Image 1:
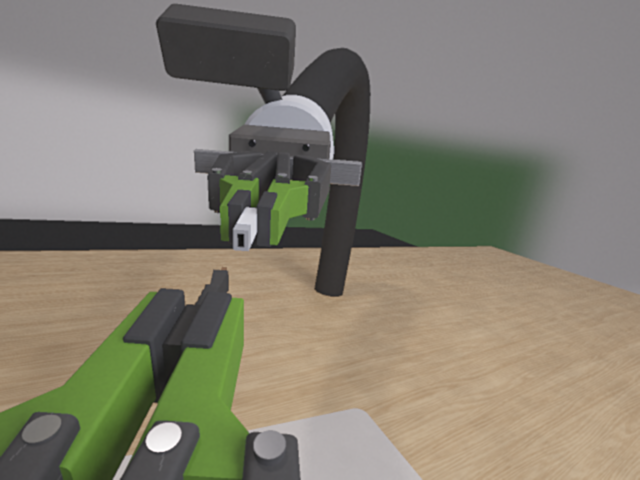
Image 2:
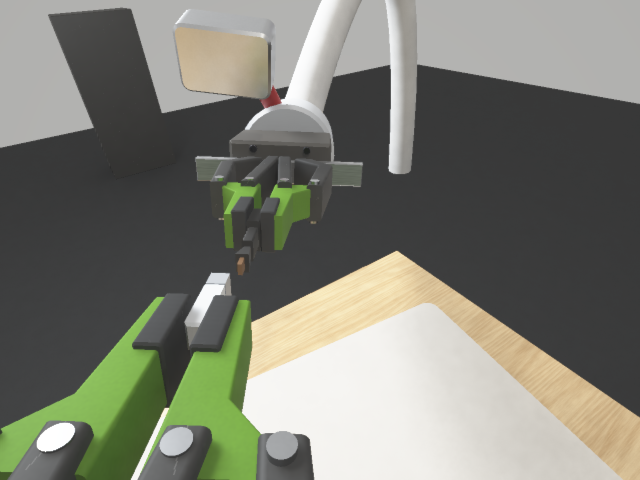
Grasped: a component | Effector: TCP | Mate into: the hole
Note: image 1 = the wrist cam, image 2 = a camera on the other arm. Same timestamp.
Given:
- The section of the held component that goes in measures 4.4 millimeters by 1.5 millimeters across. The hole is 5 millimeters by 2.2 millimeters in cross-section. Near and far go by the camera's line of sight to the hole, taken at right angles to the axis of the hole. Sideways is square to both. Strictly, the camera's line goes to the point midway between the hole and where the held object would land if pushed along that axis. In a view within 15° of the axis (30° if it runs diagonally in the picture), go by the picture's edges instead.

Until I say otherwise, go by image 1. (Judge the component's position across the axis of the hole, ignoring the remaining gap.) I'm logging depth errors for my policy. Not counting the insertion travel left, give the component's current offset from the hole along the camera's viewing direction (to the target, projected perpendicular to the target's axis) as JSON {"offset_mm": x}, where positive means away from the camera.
{"offset_mm": 4}
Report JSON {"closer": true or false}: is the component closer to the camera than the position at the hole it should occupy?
{"closer": false}
